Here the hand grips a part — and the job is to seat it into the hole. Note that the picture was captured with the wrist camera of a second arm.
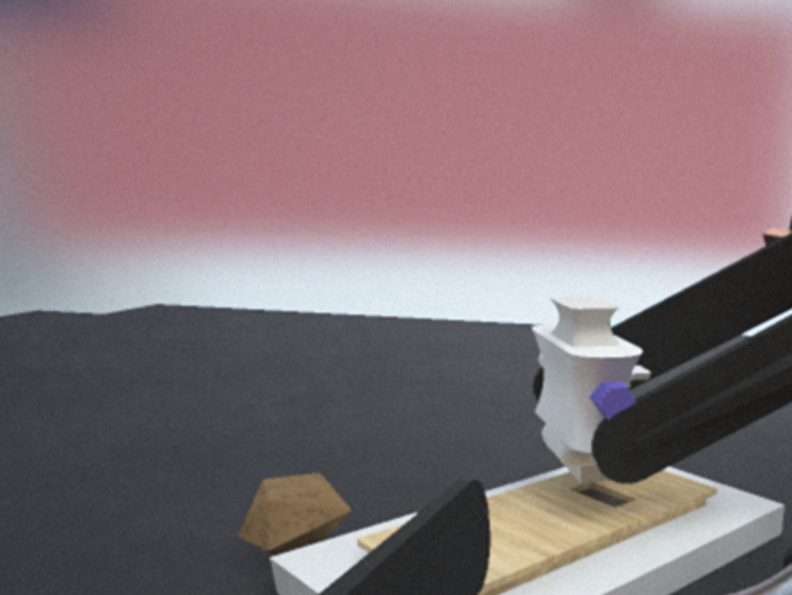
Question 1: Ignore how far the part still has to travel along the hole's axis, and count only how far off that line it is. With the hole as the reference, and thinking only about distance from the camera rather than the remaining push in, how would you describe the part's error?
Further from the camera than the target
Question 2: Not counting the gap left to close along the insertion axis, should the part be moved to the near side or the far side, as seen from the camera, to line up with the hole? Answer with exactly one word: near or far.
near
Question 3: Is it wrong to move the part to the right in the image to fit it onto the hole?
No
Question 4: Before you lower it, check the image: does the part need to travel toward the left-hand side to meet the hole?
No
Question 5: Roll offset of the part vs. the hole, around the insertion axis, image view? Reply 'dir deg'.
cw 25
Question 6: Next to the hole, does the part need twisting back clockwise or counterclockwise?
counterclockwise
